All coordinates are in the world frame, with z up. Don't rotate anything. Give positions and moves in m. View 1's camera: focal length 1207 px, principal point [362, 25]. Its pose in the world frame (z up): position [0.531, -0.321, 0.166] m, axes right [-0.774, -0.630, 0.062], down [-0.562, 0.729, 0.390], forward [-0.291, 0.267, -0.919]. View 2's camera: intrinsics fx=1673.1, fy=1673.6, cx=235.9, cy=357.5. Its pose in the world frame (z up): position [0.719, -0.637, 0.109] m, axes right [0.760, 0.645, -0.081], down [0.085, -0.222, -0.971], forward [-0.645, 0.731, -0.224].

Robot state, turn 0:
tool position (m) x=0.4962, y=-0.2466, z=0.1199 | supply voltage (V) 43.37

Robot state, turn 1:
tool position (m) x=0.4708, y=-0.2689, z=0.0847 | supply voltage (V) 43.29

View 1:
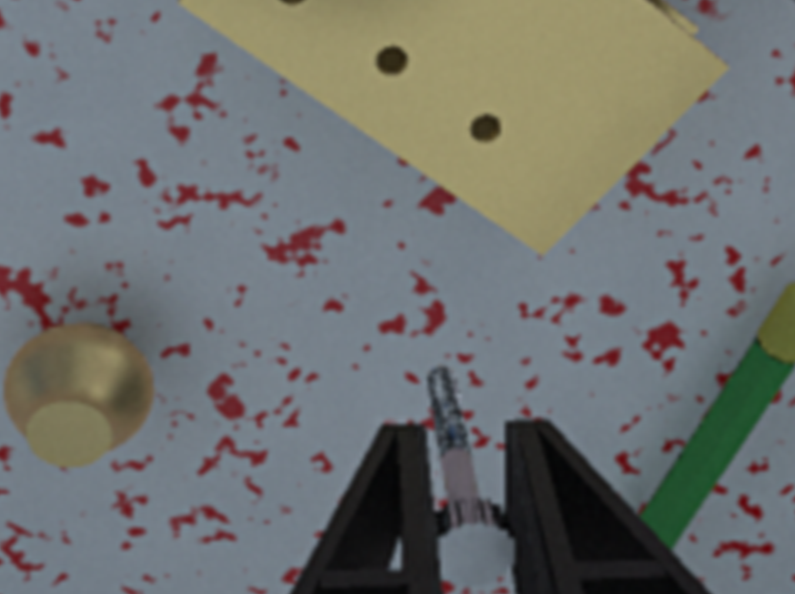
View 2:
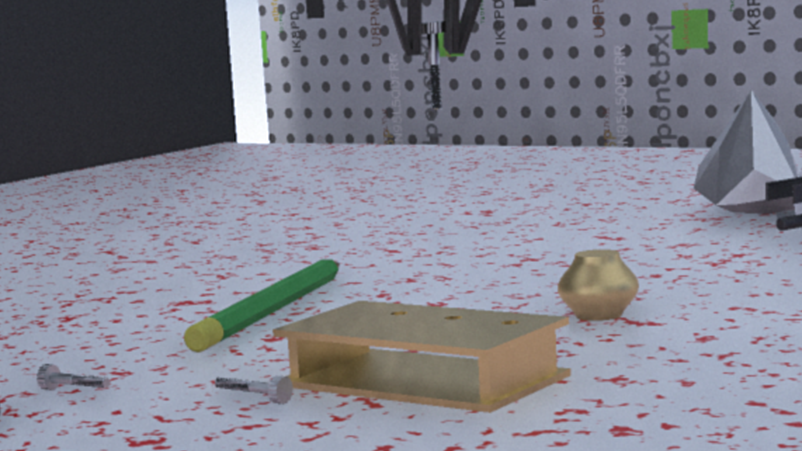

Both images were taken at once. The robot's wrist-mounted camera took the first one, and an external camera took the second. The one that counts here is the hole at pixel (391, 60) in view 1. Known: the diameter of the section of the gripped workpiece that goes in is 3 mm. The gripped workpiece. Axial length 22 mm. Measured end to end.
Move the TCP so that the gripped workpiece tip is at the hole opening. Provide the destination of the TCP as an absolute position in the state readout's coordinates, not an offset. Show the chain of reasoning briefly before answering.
Now at x=0.4708, y=-0.2689, z=0.0847
Move by x=0.0067, y=-0.0075, z=-0.0540
x: 0.4708 + 0.0067 = 0.4775
y: -0.2689 - 0.0075 = -0.2764
z: 0.0847 - 0.0540 = 0.0307
Final answer: x=0.4775, y=-0.2764, z=0.0307
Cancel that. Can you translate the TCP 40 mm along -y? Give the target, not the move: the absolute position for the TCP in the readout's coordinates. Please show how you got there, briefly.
Now at x=0.4708, y=-0.2689, z=0.0847
Move by x=0.0000, y=-0.0400, z=0.0000
x: 0.4708 + 0.0000 = 0.4708
y: -0.2689 - 0.0400 = -0.3089
z: 0.0847 + 0.0000 = 0.0847
Final answer: x=0.4708, y=-0.3089, z=0.0847
